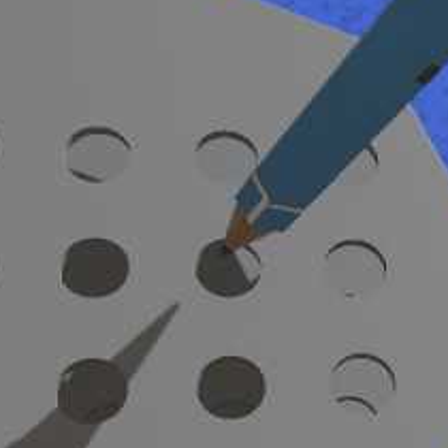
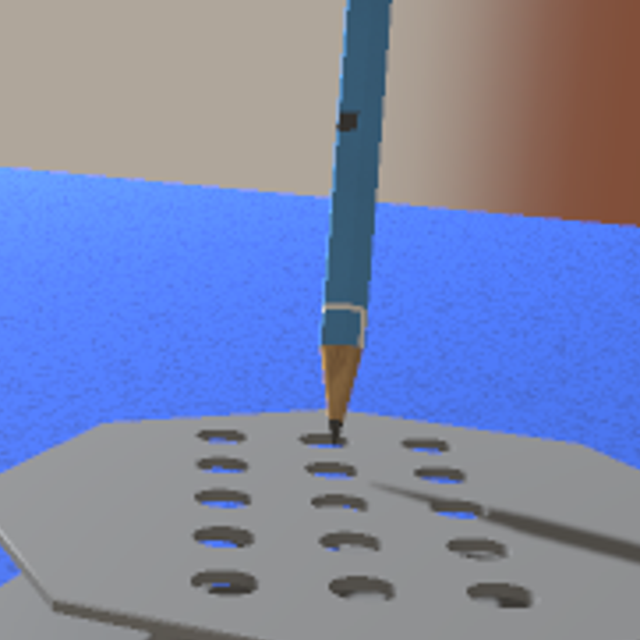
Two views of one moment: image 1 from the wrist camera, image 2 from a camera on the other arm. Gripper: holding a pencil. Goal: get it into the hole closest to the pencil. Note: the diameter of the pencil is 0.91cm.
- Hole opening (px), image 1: [228, 267]
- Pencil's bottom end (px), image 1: [222, 253]
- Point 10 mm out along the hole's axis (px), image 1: [226, 237]
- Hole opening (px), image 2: [332, 470]
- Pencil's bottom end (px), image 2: [334, 445]
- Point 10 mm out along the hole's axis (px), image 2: [336, 416]
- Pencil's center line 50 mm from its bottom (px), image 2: [355, 170]
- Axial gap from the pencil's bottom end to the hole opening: 4.8 mm
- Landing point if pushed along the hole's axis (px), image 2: [332, 471]
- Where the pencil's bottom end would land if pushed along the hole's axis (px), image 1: [223, 267]
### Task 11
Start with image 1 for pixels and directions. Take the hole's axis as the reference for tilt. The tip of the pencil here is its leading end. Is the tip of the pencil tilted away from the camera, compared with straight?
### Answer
Yes
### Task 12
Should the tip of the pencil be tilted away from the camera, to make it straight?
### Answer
No
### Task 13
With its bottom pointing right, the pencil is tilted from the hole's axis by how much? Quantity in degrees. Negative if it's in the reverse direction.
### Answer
-21
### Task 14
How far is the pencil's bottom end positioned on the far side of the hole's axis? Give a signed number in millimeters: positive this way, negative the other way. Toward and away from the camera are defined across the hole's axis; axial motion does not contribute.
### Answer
0.1
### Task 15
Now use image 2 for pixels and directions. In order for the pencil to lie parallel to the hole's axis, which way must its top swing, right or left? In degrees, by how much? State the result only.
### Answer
0°
